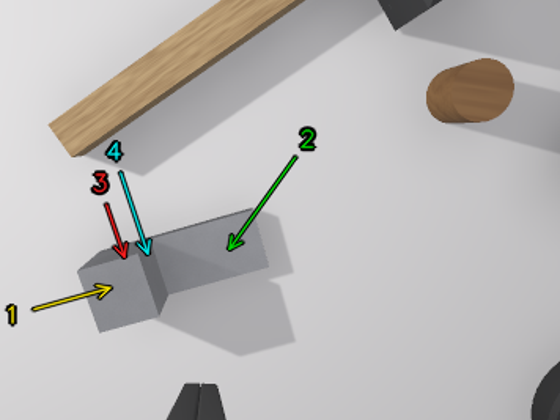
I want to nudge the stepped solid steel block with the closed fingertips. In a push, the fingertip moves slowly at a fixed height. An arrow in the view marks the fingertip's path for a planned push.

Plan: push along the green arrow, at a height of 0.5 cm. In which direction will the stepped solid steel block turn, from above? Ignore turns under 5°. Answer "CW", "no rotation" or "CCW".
CW
